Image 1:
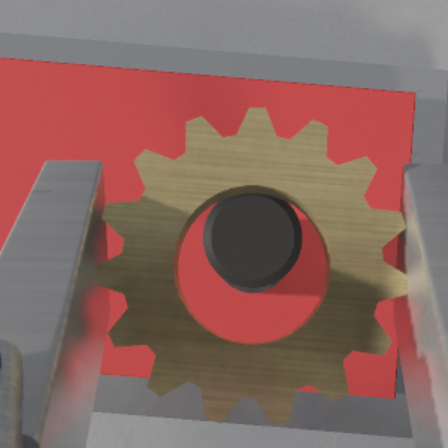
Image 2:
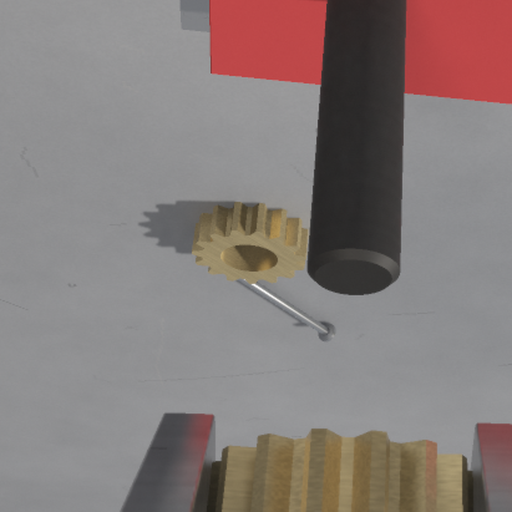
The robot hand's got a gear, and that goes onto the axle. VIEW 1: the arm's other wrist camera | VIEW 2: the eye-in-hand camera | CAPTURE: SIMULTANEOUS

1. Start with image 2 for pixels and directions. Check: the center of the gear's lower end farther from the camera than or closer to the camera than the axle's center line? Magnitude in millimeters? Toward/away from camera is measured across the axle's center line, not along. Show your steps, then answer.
Leading end at (343, 472), axle at (353, 278)
Gap along the axis ≈ 25.3 mm
Pushed straight on, it lands at (354, 262)
Its miss has a component of 16.0 px closer to the camera
Scale that way ≈ 3.83 px/mm
Offset = 16.0 / 3.83 = 4.2 mm
Answer: 4.2 mm closer

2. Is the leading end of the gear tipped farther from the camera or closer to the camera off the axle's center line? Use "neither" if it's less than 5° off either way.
neither
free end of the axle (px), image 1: (252, 237)
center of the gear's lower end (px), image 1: (252, 266)
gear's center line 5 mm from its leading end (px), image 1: (252, 265)
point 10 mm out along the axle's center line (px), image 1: (252, 231)
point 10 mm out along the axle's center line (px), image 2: (349, 354)
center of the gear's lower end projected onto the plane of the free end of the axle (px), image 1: (252, 274)
